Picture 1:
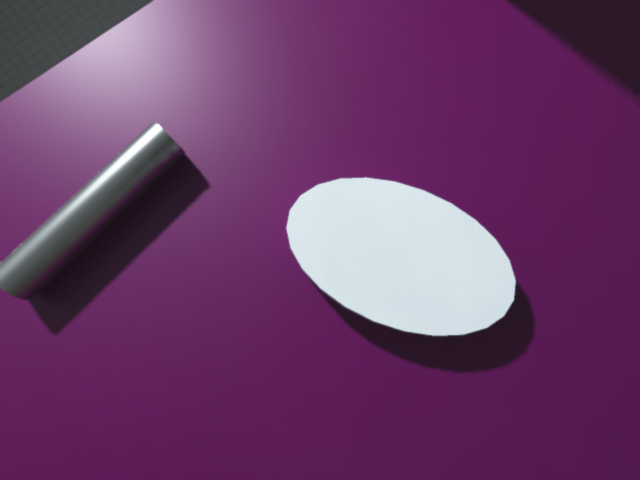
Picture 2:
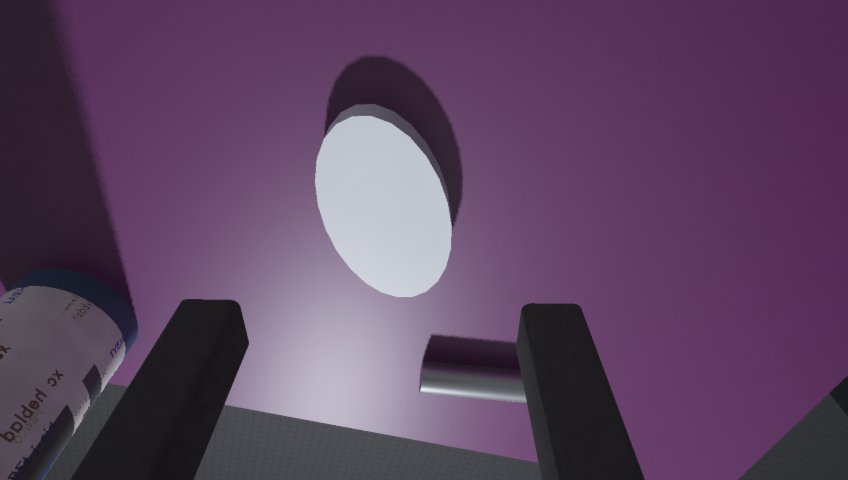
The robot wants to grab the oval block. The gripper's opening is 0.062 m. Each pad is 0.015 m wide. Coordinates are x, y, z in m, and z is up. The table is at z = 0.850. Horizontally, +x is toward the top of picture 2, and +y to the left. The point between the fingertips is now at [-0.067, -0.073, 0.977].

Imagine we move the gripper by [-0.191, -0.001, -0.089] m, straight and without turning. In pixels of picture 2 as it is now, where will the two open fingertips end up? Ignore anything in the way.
[356, 466] and [464, 467]

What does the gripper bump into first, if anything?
Nothing
